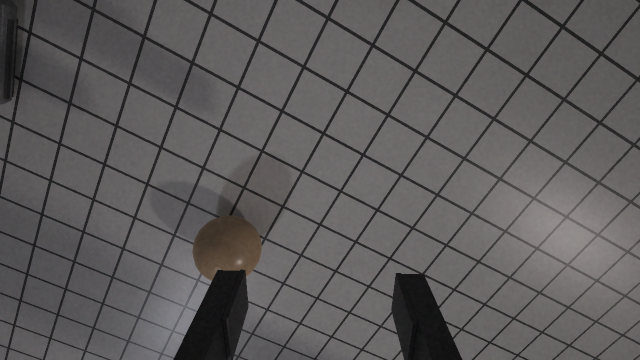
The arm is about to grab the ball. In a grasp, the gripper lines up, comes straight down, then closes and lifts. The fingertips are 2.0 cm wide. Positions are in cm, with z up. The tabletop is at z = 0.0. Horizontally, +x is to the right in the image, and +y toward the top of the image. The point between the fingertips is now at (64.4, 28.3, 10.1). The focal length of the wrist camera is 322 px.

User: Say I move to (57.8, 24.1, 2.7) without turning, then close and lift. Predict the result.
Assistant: It's held firmly, and lifts cleanly.

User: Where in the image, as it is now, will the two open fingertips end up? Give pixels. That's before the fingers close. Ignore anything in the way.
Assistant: (180, 264) and (270, 266)
